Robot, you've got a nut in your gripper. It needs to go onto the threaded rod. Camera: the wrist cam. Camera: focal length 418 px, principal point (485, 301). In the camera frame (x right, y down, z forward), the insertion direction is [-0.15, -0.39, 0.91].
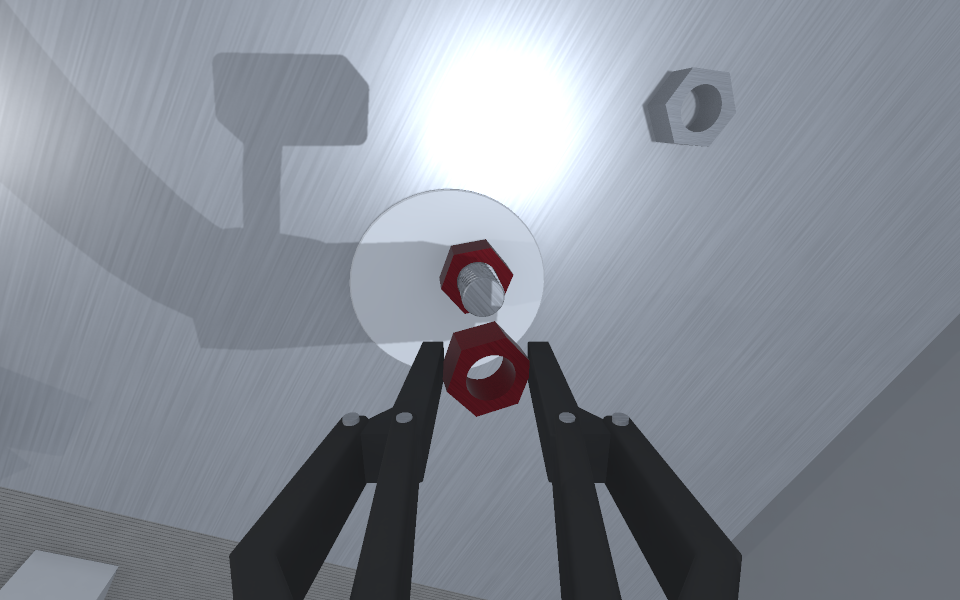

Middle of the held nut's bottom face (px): (480, 358)
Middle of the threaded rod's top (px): (484, 298)
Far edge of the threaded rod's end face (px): (489, 315)
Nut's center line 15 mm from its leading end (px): (489, 375)
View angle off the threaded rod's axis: 24.2 degrees
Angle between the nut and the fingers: 15.4 degrees
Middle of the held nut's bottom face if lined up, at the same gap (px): (489, 311)
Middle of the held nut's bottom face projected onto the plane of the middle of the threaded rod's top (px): (476, 342)
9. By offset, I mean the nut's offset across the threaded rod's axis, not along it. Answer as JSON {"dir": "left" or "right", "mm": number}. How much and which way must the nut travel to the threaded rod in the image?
{"dir": "right", "mm": 9.8}
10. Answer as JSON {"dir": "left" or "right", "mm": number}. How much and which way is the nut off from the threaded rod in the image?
{"dir": "left", "mm": 9.8}
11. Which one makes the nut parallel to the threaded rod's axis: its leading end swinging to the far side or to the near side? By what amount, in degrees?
Near side, 0.4 degrees
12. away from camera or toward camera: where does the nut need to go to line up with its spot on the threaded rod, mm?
toward camera, 20.4 mm
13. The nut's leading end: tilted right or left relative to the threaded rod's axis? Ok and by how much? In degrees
Left, 6.5 degrees
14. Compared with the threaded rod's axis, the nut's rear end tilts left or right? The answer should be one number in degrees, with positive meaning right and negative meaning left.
6.5
